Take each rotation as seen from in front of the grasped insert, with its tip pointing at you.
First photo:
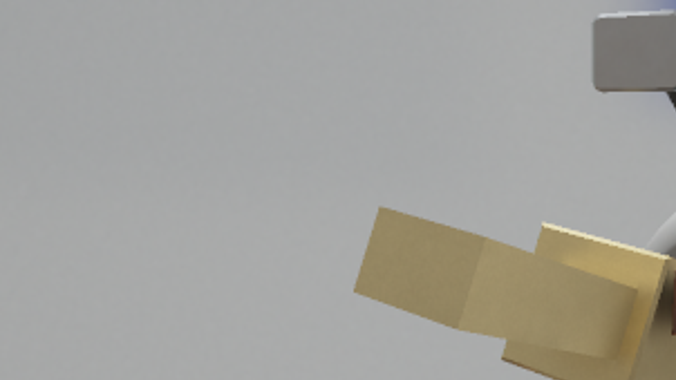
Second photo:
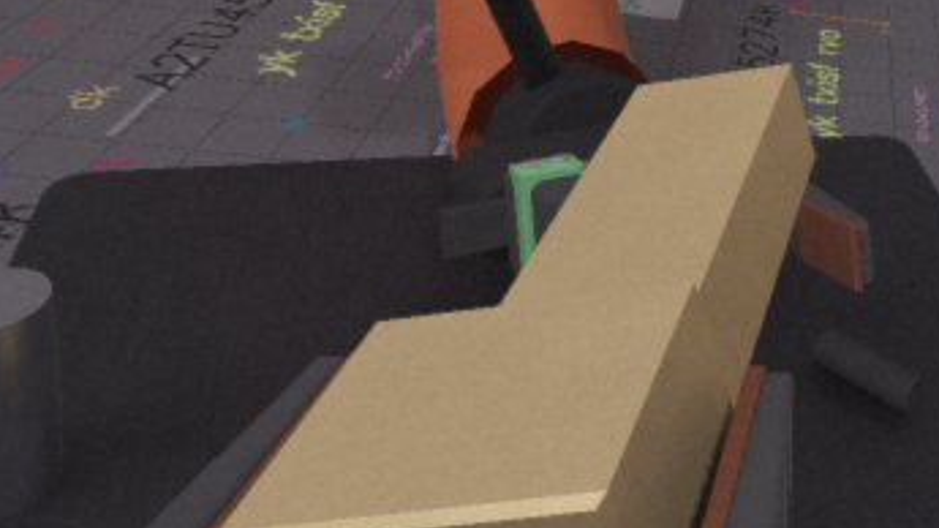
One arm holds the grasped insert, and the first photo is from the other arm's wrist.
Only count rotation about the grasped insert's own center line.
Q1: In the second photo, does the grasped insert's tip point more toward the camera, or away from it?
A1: away

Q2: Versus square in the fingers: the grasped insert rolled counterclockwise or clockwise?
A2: clockwise

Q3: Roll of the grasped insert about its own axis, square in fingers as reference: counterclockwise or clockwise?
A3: clockwise
